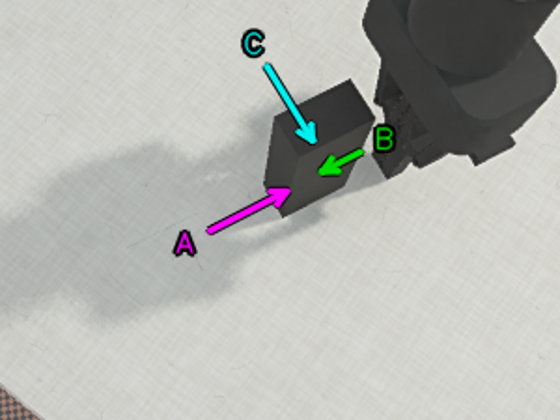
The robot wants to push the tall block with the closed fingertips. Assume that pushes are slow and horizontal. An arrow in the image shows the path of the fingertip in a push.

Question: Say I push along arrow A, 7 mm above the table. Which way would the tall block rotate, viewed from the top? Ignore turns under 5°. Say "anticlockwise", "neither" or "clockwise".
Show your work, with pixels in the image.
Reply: The push goes from (209, 230) to (286, 191).
In the image, it goes mostly right.
The center of mass is at (313, 155). Projected to the push's height, it's at (304, 182).
The push's line passes through the center of mass.
Pushing right, through the center of mass, slides it with almost no turn.
Answer: neither
